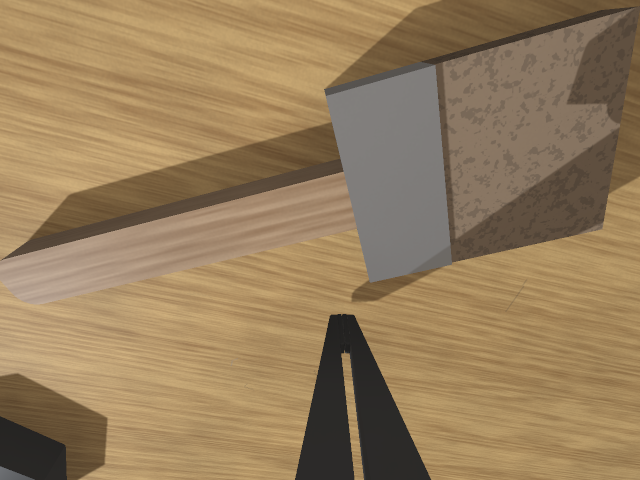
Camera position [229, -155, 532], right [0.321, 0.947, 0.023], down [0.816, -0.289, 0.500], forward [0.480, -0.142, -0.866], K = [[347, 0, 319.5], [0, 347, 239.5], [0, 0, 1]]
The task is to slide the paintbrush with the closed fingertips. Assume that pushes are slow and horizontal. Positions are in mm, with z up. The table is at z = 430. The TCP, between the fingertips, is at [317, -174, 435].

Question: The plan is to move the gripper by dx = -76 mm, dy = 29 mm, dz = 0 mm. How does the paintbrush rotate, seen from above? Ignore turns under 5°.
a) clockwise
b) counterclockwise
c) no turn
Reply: a

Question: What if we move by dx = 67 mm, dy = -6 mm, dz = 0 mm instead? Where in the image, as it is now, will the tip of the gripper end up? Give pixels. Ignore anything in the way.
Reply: [371, 422]
